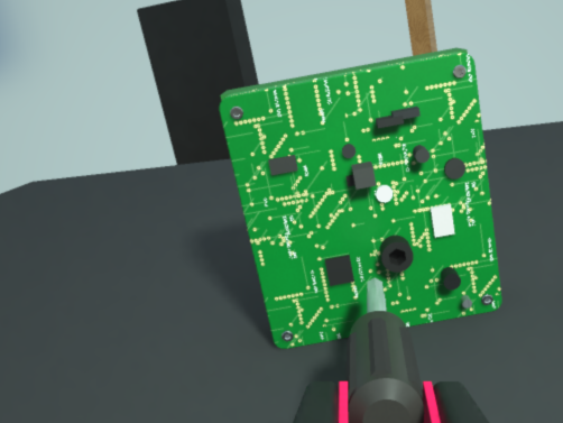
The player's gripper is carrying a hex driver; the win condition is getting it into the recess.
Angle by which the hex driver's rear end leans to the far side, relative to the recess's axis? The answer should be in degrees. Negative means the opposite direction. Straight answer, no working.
-4
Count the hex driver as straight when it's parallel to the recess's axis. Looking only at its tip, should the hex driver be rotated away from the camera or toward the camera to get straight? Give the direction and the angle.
Toward the camera, 4°
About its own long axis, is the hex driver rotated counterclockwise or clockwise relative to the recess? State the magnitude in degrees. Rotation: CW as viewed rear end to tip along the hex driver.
Clockwise, 10°
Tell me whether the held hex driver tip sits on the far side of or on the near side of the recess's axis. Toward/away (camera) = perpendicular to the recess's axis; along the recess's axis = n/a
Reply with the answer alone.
Far side
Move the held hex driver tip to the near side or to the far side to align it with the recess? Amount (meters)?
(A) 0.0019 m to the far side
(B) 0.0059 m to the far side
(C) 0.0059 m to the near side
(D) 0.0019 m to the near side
D
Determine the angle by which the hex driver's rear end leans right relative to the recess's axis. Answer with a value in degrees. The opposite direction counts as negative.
-2
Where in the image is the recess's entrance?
(397, 257)
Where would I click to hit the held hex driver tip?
(374, 285)
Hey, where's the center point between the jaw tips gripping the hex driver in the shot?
(384, 403)
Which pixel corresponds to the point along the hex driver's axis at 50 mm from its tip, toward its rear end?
(380, 351)
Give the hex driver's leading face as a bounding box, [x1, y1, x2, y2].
[367, 277, 382, 293]
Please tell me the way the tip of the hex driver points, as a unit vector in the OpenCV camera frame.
[0.01, -0.24, 0.97]
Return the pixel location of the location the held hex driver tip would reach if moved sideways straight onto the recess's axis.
(402, 271)
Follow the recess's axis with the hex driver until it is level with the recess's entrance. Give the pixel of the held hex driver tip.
(371, 270)
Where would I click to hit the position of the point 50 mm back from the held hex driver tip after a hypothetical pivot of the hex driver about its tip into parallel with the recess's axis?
(392, 362)
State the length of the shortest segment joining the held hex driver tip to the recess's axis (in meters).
0.0100 m
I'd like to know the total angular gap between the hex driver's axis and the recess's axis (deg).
5°
